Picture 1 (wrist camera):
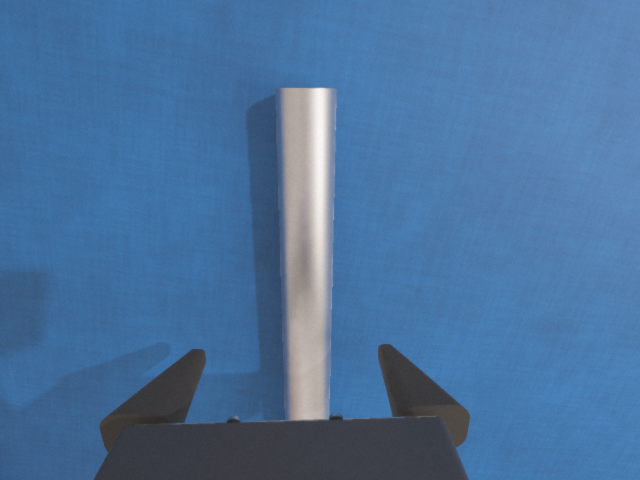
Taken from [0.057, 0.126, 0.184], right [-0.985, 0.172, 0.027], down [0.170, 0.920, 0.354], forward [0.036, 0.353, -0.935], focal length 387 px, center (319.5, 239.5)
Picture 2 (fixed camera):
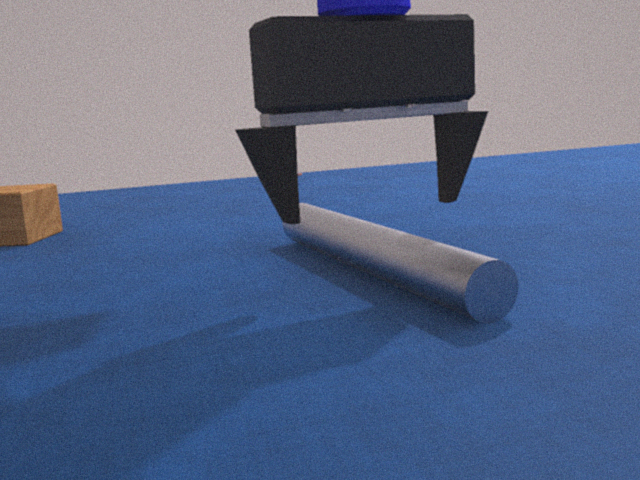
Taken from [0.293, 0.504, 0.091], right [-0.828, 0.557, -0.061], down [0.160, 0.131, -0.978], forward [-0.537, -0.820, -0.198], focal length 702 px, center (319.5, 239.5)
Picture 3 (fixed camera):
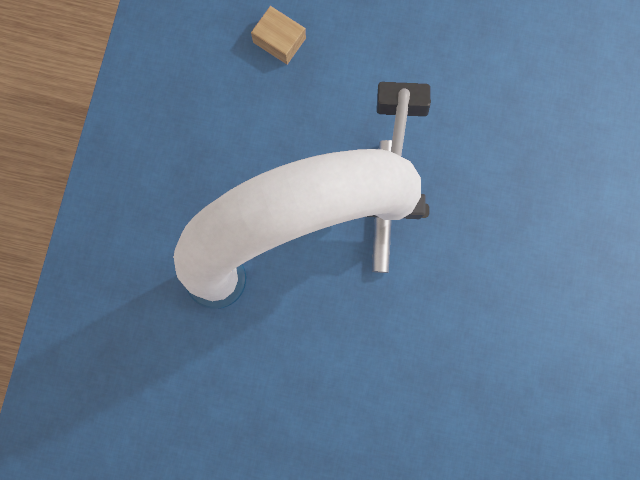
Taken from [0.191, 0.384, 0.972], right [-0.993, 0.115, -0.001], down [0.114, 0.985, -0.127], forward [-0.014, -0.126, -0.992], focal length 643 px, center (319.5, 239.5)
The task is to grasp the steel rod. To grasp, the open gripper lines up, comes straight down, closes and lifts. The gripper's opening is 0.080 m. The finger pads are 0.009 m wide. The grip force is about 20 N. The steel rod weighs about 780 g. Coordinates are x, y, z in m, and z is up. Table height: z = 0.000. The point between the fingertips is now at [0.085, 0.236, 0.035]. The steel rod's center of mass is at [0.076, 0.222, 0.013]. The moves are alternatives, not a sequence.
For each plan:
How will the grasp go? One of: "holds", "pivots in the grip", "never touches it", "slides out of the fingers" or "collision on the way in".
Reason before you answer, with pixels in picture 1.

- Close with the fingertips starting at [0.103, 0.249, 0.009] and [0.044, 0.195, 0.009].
Open fingertips: [267, 349] and [361, 237]
Their height above the table: 0.009 m
Way in: clear.
The fingers overlap it by 0.016 m from their tips.
They meet a corner or a slope.
That's too steep for friction to hold.
Answer: slides out of the fingers

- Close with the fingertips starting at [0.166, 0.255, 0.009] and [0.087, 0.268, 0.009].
Open fingertips: [157, 376] and [303, 372]
Their height above the table: 0.009 m
Way in: a finger hits the steel rod at [306, 398].
Answer: collision on the way in

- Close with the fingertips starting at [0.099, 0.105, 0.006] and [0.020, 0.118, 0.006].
Open fingertips: [200, 58] and [392, 56]
Their height above the table: 0.006 m
Way in: clear.
Between the pads: nothing. They close 0.007 m to the side of it.
Answer: never touches it

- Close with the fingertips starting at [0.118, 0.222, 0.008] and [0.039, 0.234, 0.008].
Open fingertips: [227, 309] and [381, 305]
Their height above the table: 0.008 m
Way in: clear.
The fingers overlap it by 0.017 m from their tips.
Width at the pads: 0.024 m
Once gripped, the pads press on it head-on.
Weight: about 780 g
Center of mass: [306, 300], 0.006 m horizontally from the middle of where it's gripped
The pads can hold that.
Answer: holds

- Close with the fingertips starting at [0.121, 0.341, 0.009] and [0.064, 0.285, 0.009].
Open fingertips: [270, 474] and [347, 389]
Their height above the table: 0.009 m
Way in: clear.
The fingers overlap it by 0.016 m from their tips.
They meet a corner or a slope.
That's too steep for friction to hold.
Answer: slides out of the fingers

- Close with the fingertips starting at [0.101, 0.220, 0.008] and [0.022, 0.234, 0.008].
Open fingertips: [259, 301] and [413, 299]
Their height above the table: 0.008 m
Way in: clear.
The fingers overlap it by 0.017 m from their tips.
Width at the pads: 0.024 m
Once gripped, the pads press on it head-on.
Weight: about 780 g
Center of mass: [306, 300], 0.003 m horizontally from the middle of where it's gripped
The pads can hold that.
Answer: holds

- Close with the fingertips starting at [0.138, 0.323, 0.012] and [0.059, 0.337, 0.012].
Open fingertips: [237, 461] and [369, 458]
Their height above the table: 0.012 m
Way in: clear.
Between the pads: nothing. They close 0.006 m to the side of it.
Answer: never touches it

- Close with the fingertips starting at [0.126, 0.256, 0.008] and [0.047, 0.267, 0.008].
Open fingertips: [229, 364] and [374, 358]
Their height above the table: 0.008 m
Way in: clear.
The fingers overlap it by 0.017 m from their tips.
Width at the pads: 0.025 m
Once gripped, the pads press on it head-on.
Weight: about 780 g
Center of mass: [306, 300], 0.040 m horizontally from the middle of where it's gripped
That's more twist than the pads can resist.
Answer: pivots in the grip
